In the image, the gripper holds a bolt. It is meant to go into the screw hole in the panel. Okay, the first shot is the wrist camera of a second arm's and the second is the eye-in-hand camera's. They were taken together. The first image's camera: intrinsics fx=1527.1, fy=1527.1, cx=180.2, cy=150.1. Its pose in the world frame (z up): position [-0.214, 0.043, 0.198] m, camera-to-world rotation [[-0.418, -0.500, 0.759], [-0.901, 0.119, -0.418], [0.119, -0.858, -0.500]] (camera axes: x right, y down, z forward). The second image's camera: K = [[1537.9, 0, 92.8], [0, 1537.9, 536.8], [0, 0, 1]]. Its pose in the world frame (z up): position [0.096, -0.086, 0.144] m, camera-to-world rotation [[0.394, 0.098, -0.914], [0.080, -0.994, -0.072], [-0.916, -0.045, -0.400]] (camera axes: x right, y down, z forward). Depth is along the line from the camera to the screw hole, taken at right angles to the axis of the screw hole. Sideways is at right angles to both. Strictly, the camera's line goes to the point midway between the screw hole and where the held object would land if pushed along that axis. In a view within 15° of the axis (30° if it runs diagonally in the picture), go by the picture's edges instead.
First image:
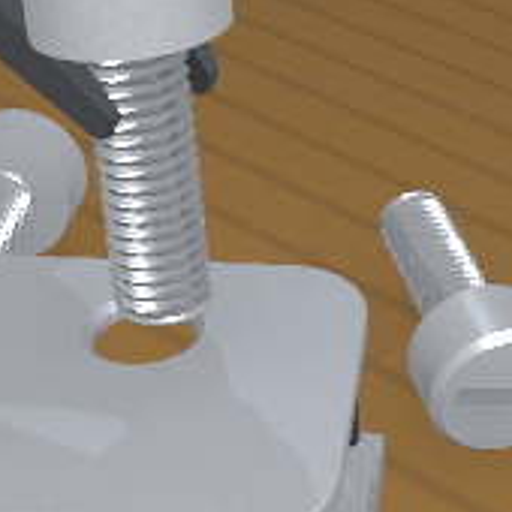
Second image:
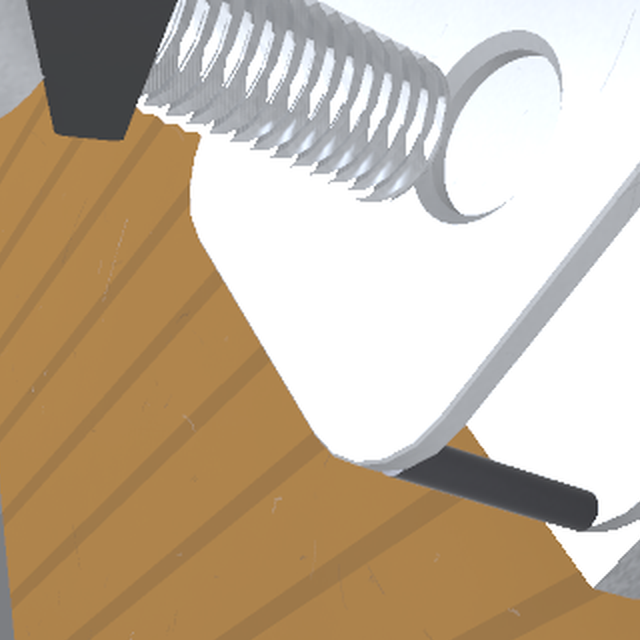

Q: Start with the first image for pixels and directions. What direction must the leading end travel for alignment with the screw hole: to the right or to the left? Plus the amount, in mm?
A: left, 3.9 mm
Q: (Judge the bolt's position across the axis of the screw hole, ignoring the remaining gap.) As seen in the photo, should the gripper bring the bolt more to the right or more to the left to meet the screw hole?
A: It should bring it more to the left.
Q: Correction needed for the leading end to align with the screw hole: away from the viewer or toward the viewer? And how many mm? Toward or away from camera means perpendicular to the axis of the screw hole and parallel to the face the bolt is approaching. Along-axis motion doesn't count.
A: away, 4.0 mm
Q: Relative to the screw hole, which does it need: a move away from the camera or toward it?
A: away
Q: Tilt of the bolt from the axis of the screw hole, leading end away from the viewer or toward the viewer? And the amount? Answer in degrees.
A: toward, 4 deg
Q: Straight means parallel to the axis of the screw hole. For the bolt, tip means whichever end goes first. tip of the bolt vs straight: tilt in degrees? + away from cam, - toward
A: -4°
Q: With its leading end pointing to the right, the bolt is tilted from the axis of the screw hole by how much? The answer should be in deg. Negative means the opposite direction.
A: 1
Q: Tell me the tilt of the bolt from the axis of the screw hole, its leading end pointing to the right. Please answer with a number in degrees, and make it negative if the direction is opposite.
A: 1
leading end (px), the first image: (164, 302)
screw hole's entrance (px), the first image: (142, 327)
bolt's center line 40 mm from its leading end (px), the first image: (136, 69)
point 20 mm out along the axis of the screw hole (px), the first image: (130, 222)
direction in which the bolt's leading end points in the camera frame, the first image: [0.10, 0.91, 0.40]
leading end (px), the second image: (395, 132)
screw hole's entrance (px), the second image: (483, 127)
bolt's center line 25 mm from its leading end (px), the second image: (211, 45)
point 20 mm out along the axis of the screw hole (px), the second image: (336, 57)
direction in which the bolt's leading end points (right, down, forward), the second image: [0.80, 0.17, 0.58]
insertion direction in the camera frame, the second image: [0.83, 0.20, 0.52]
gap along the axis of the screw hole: 6.9 mm
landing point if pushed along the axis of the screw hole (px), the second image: (443, 154)
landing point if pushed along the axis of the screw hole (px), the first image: (168, 338)
